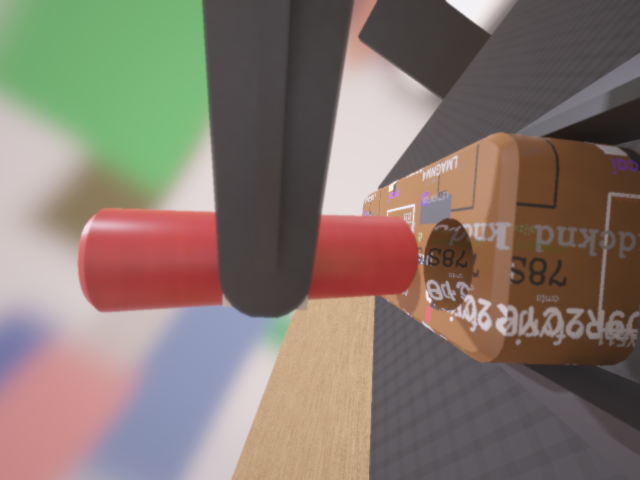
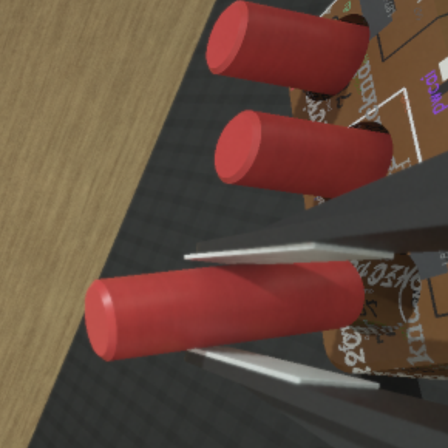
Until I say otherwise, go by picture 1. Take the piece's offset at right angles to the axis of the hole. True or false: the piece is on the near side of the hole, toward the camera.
True

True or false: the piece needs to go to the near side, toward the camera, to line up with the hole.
False

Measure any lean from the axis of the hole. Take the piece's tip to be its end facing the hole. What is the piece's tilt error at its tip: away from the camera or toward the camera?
The tip is off by 11.1° away from the camera.

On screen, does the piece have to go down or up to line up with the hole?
Down

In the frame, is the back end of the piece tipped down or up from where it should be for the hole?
down

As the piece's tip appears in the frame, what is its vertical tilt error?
Tip tilted up
